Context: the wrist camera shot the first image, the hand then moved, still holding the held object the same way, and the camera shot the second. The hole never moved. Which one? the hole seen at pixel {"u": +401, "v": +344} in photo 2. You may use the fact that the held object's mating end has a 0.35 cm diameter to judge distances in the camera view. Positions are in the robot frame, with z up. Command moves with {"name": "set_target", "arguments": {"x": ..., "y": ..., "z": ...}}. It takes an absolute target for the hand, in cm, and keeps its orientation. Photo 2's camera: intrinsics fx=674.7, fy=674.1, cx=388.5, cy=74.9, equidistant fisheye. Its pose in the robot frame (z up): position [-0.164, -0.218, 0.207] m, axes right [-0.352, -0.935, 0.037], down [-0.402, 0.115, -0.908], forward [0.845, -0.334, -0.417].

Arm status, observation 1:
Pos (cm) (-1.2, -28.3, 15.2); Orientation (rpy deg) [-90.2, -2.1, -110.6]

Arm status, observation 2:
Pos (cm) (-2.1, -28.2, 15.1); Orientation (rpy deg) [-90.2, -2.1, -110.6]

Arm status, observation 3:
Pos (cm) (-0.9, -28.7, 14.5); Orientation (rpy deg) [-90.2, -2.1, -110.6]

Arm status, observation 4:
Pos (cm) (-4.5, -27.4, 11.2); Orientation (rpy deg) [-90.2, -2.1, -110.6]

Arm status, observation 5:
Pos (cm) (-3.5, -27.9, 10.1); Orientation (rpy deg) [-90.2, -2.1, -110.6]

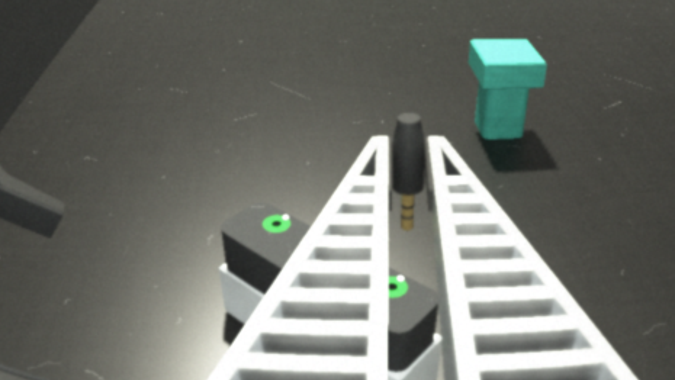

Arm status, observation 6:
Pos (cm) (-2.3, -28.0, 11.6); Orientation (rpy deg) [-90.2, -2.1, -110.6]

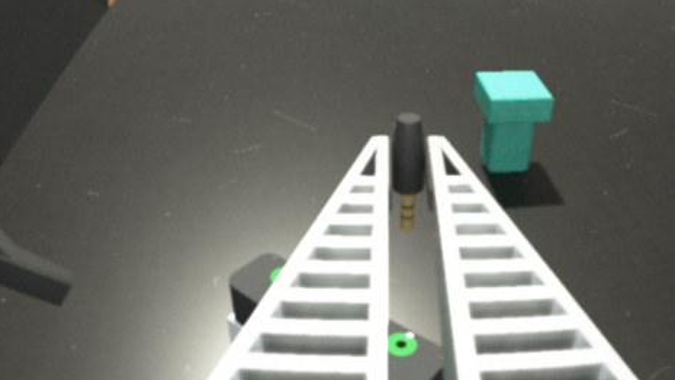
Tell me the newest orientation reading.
[-90.2, -2.1, -110.6]

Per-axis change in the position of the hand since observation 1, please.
(-1.1, 0.3, -3.6)
